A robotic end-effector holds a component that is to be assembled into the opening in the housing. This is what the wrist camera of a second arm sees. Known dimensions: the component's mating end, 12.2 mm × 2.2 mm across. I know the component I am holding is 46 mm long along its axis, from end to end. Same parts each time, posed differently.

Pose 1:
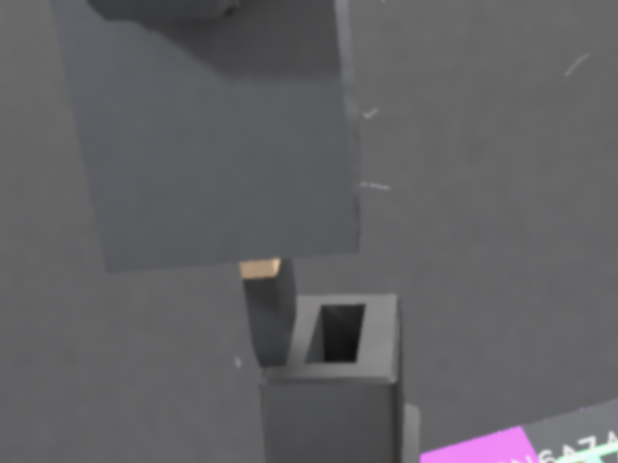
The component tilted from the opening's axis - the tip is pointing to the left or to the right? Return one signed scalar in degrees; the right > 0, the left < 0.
3
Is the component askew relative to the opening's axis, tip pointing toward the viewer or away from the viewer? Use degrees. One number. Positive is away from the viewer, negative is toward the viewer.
0

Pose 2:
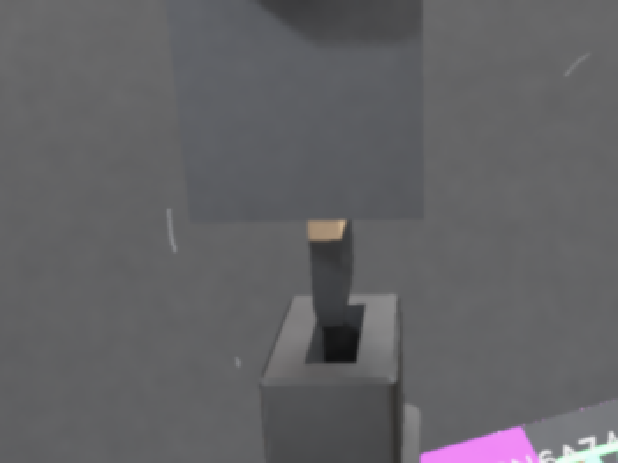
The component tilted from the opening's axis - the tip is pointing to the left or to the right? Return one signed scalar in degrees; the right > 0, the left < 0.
0
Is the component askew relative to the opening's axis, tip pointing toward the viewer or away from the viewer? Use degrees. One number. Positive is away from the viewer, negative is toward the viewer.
0

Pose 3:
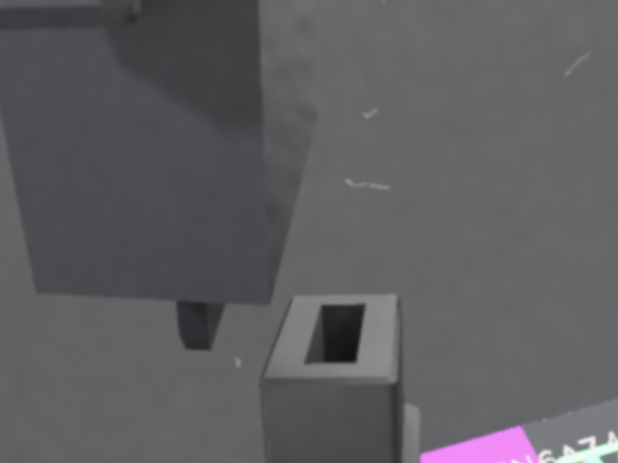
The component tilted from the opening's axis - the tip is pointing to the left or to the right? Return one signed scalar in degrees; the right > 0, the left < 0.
-2
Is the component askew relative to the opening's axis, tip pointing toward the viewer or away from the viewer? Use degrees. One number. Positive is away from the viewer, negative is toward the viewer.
12

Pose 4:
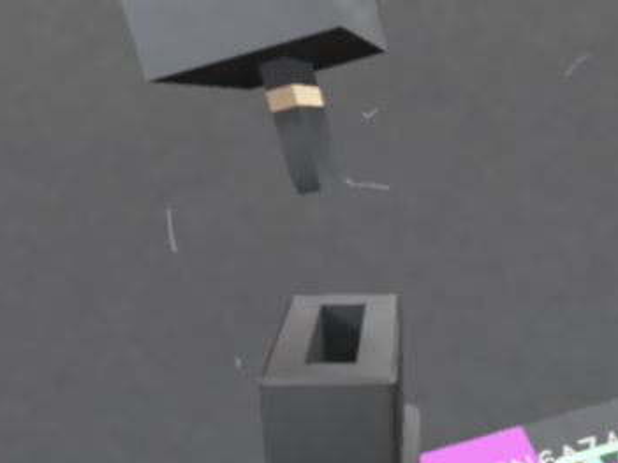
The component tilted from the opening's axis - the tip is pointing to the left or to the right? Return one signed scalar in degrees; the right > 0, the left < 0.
12
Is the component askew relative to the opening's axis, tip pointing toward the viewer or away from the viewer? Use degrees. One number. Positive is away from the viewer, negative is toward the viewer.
-10

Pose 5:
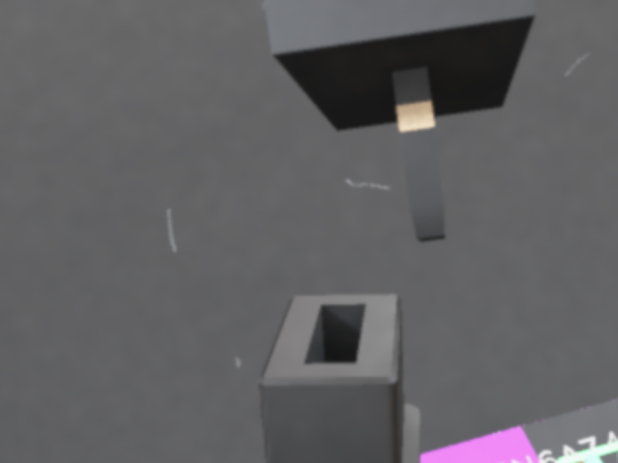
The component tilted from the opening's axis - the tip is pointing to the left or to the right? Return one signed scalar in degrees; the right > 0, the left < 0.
6
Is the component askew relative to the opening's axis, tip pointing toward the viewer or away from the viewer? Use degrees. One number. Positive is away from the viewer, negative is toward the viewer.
-16

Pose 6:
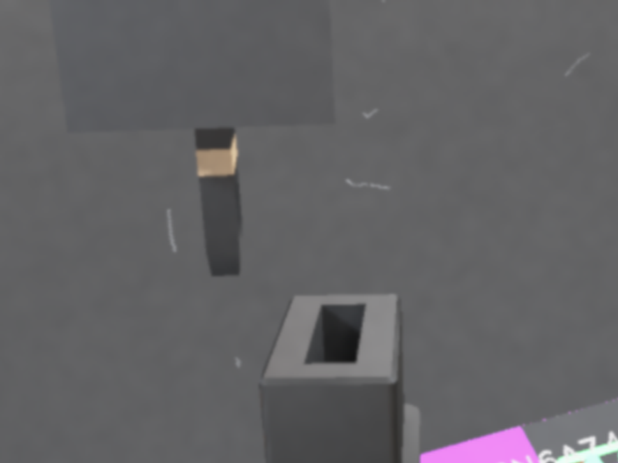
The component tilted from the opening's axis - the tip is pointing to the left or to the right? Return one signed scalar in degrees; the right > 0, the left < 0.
0
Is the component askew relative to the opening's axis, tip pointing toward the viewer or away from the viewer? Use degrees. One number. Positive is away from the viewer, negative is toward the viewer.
-4

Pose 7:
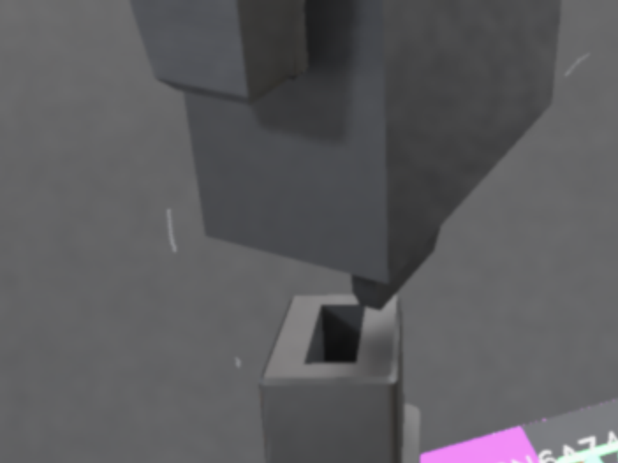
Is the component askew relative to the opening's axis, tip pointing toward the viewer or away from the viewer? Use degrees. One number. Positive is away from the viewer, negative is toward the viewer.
16
